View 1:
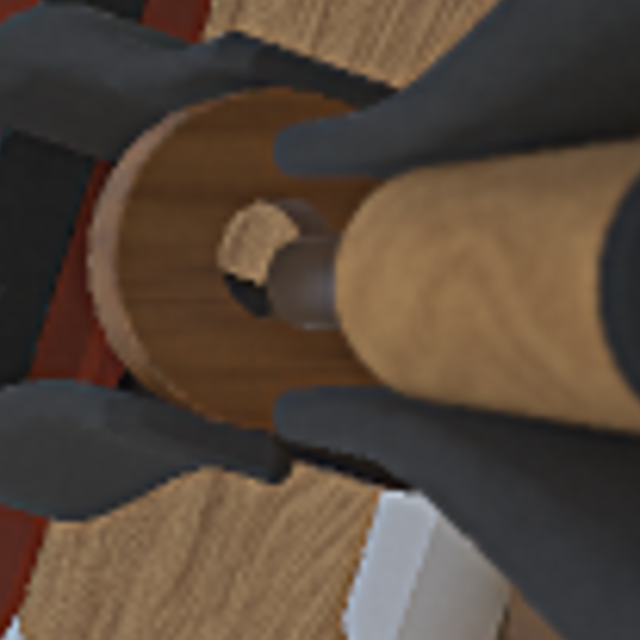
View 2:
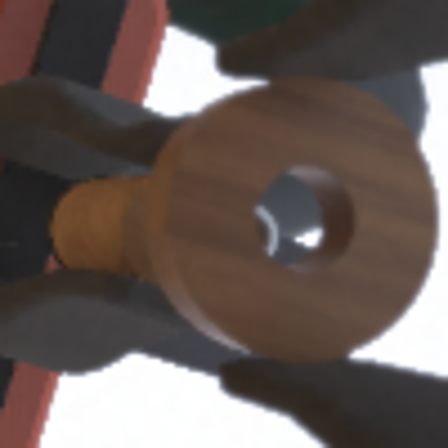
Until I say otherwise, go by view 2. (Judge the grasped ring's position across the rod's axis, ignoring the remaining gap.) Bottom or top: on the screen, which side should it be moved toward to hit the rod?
bottom

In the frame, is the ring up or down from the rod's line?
It's up from the line in the frame.
